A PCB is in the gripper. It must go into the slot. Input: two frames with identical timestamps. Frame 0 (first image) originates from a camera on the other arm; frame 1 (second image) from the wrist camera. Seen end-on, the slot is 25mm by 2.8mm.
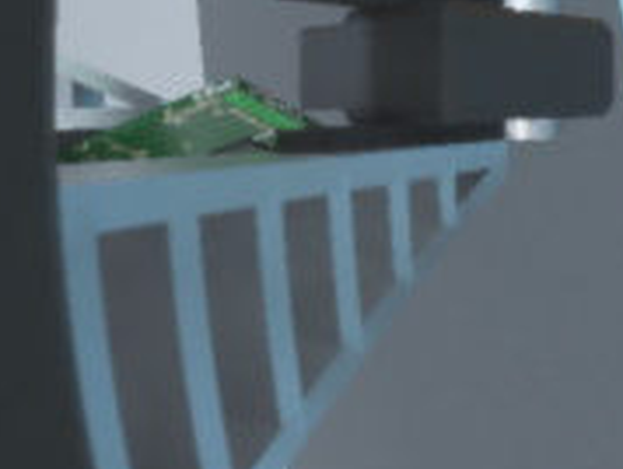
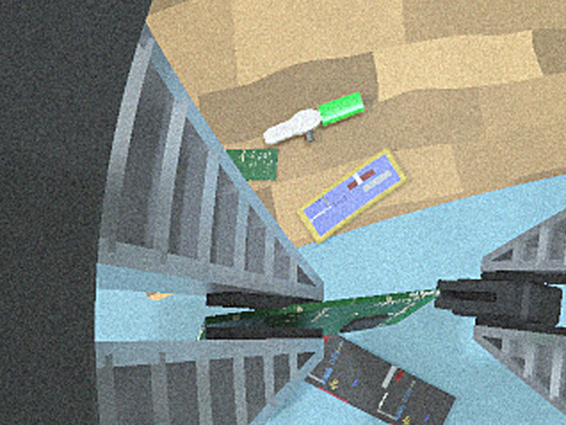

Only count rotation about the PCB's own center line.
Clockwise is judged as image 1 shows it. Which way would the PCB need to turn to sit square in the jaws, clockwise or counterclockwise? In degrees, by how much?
16.7 deg counterclockwise
